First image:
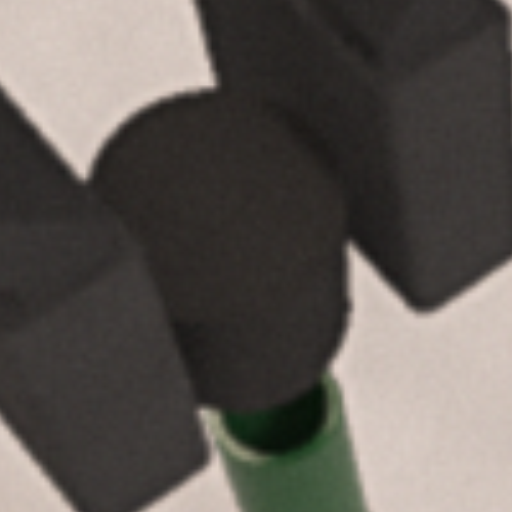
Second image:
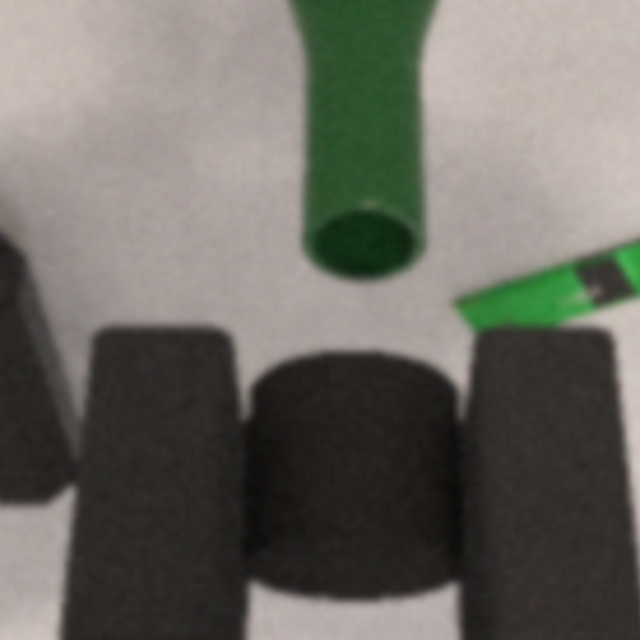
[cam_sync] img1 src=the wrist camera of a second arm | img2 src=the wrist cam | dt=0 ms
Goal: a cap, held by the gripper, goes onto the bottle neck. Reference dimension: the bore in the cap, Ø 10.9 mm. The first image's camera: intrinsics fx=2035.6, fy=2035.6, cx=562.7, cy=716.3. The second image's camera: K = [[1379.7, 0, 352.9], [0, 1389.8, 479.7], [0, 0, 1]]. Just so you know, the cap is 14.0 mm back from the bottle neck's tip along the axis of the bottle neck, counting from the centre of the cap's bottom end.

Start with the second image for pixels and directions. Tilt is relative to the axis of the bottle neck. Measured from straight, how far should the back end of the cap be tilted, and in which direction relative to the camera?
9°, toward the camera
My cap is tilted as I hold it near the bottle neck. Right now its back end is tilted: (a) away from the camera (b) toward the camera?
a
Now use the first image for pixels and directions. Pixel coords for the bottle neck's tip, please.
[274, 406]
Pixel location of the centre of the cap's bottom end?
[233, 304]
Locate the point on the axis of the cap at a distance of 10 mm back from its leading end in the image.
[220, 232]
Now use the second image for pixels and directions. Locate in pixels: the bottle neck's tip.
[364, 245]
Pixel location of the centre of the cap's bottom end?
[354, 394]
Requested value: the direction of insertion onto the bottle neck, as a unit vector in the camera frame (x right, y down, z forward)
[0.00, -0.87, 0.49]
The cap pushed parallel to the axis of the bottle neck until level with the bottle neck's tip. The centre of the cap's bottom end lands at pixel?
[354, 244]
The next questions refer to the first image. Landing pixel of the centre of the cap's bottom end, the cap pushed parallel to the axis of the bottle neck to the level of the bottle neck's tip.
[265, 412]
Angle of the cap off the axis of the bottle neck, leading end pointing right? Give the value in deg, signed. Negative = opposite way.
-3
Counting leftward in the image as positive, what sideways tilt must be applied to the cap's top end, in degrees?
3°
